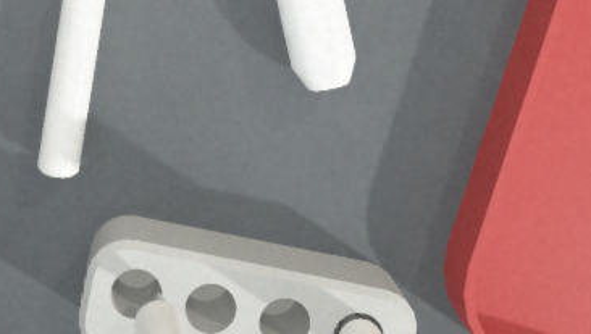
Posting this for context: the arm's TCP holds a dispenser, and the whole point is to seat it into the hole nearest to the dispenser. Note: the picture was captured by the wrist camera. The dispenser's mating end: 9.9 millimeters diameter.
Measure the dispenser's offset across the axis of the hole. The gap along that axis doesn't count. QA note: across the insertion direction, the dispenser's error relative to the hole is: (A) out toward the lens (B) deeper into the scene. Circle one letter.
A

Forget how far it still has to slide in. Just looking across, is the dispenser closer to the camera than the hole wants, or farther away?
closer

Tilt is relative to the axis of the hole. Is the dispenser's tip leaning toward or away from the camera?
It's leaning away from the camera.

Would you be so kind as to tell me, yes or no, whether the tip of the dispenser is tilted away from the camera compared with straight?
Yes
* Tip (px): (152, 291)
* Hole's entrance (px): (136, 294)
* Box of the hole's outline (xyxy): [110, 269, 162, 319]
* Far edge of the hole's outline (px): (136, 319)
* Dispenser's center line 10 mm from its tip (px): (155, 310)
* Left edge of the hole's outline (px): (110, 294)
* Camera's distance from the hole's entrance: 20.6 cm

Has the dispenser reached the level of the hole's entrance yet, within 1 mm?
Yes
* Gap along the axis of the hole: 0.2 mm
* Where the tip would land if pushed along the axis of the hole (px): (152, 291)
